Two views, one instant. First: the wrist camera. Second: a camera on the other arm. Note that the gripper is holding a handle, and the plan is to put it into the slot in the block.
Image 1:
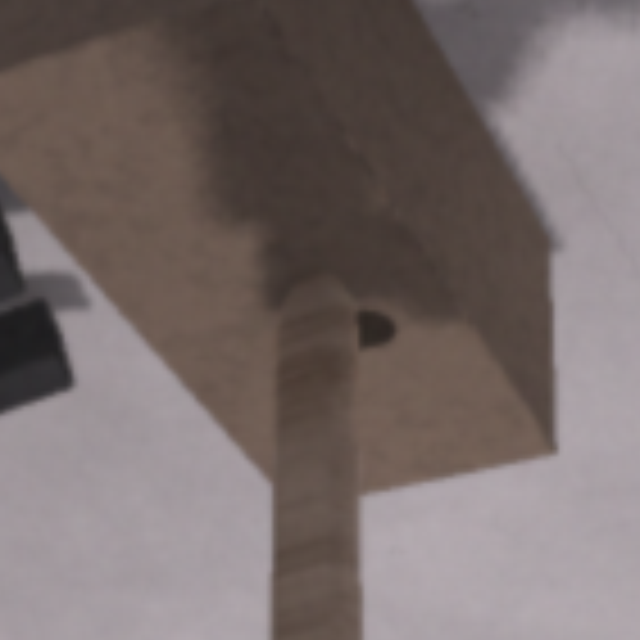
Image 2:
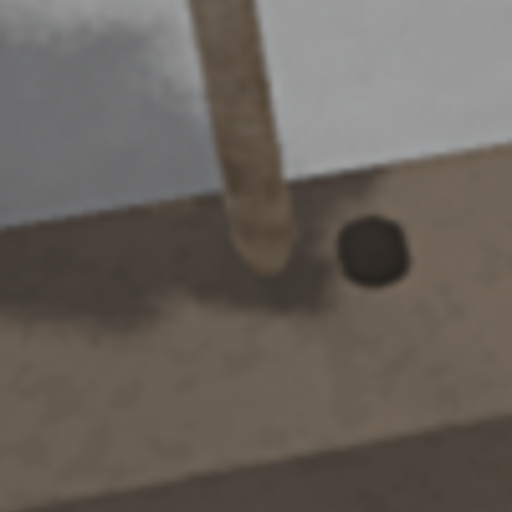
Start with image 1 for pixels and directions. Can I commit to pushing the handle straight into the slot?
No. Swing the handle's rear end 3° to the left, pivoting on its leading end. Roll it 4° clockwise, as seen from its rear end. Shift the handle 4 mm to the right and 10 mm away from the viewer. Then slide it straight in.
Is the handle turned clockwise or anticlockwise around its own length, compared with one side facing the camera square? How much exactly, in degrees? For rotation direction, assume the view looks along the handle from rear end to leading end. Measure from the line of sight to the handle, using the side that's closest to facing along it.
anticlockwise, 30°
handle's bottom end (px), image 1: (316, 286)
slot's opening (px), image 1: (351, 332)
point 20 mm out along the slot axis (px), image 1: (343, 476)
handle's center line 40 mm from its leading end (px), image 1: (316, 597)
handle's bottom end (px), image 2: (266, 256)
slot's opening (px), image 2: (373, 251)
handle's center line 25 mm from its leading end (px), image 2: (230, 52)
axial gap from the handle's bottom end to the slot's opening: 1 mm
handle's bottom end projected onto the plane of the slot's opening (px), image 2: (268, 265)
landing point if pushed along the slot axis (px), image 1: (317, 277)
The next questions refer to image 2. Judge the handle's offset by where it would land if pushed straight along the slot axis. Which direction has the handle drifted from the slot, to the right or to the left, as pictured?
It has drifted to the left.
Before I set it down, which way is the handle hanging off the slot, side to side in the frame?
Left
